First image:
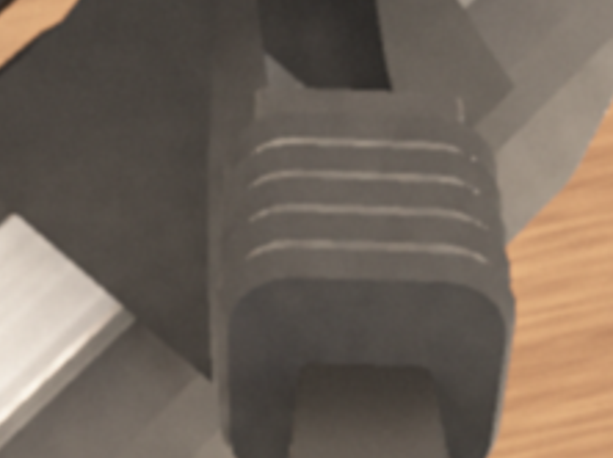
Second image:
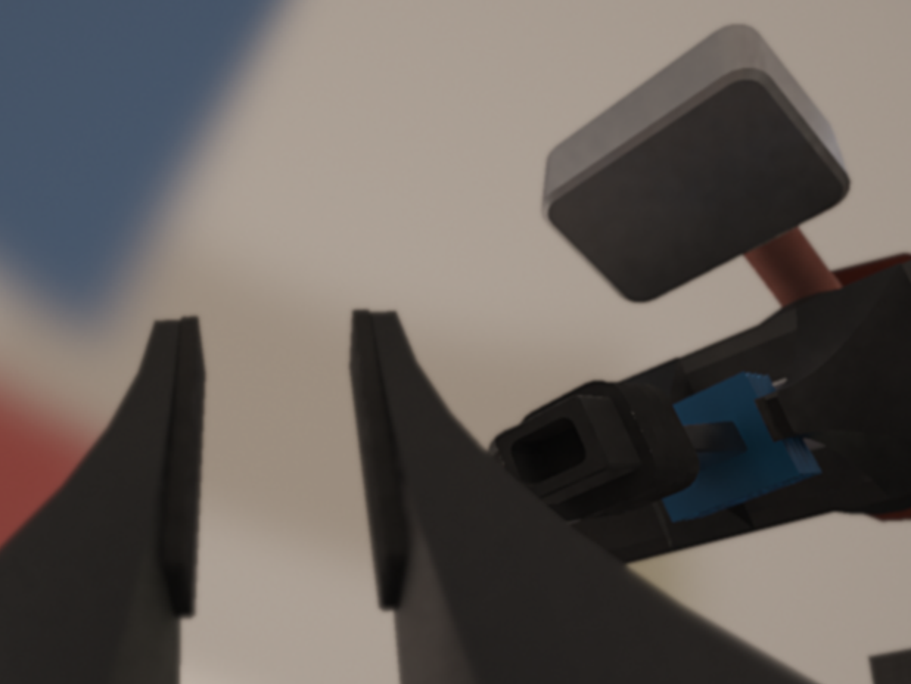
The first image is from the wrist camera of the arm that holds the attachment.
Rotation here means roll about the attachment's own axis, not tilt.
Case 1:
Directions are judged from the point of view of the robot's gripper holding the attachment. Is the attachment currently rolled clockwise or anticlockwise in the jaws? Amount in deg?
clockwise, 4.7°
